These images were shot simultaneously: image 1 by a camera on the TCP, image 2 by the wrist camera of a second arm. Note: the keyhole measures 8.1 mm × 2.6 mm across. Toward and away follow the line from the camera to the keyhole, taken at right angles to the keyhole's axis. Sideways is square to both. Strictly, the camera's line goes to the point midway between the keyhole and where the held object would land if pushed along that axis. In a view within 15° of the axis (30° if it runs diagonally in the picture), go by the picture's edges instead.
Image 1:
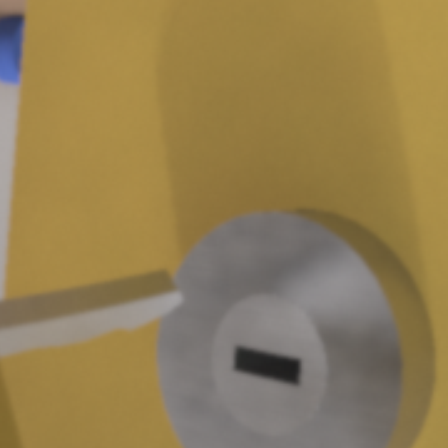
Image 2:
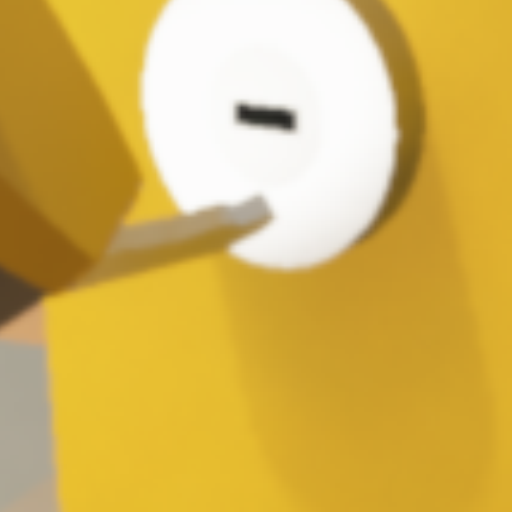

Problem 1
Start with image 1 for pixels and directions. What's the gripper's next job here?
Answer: Swing the held key's tail end 6 deg up in the image, pivoting on its tip. Twist it 39 deg clockwise, as seen from its tail end. Shift the held key 0.008 m down in the image and 0.003 m closer to the camera. Then slide it straight in.
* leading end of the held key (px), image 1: (170, 295)
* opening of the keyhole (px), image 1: (266, 365)
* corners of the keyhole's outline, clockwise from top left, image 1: (235, 344), (302, 359), (299, 386), (233, 370)
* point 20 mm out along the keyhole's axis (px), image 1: (96, 397)
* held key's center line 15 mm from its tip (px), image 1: (39, 324)
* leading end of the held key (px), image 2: (265, 214)
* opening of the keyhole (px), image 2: (265, 117)
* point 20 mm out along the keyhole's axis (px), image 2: (134, 169)
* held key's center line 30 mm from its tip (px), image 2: (41, 270)
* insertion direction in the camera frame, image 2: [0.66, -0.41, 0.63]
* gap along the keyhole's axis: 0.008 m
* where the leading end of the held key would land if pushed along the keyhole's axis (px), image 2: (312, 193)
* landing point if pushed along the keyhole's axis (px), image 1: (228, 289)
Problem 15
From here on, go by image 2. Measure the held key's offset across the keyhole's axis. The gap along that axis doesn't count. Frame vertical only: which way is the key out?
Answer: Toward the bottom
